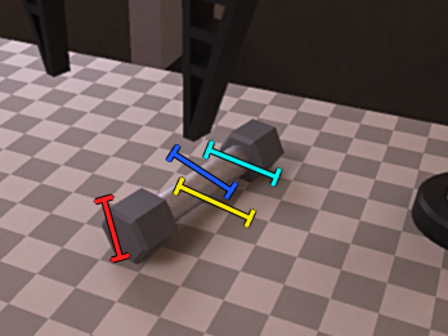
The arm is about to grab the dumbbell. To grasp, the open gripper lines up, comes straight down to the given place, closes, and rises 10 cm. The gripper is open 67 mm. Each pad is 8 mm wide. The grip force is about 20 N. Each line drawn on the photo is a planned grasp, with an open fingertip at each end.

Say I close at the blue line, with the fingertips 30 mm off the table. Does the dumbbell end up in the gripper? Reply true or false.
false
